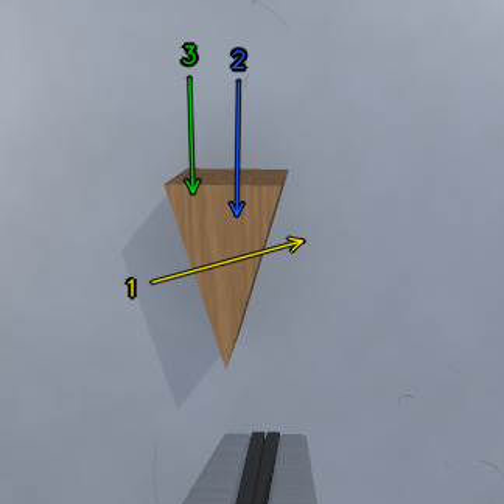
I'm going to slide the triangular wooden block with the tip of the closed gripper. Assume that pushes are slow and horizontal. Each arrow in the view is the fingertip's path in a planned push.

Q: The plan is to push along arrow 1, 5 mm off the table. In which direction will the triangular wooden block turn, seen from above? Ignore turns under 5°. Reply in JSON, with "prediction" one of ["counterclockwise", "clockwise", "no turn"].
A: {"prediction": "counterclockwise"}
